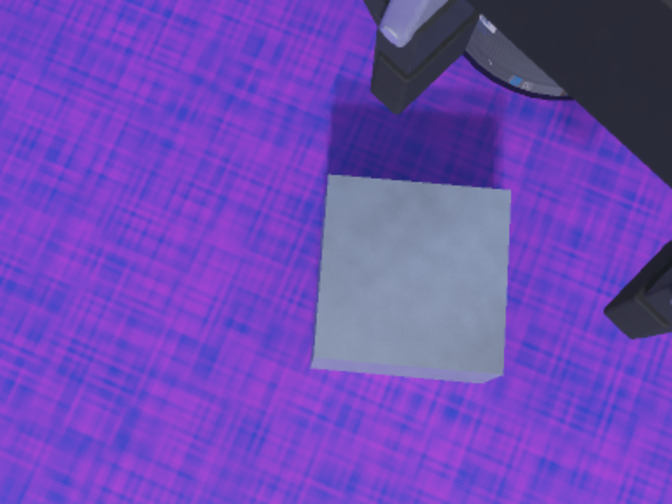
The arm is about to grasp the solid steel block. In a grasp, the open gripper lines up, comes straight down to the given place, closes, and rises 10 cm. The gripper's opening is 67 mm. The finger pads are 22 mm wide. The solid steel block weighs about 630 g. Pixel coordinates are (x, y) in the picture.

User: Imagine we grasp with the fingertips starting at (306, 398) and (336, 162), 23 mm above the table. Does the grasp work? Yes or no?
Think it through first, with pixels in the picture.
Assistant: Way in: clear.
The fingers overlap it by 9 mm from their tips.
Width at the pads: 51 mm
Once gripped, the pads press on it head-on.
Weight: about 630 g
Center of mass: (407, 282), 21 mm horizontally from the middle of where it's gripped
The pads can hold that.
Answer: Yes
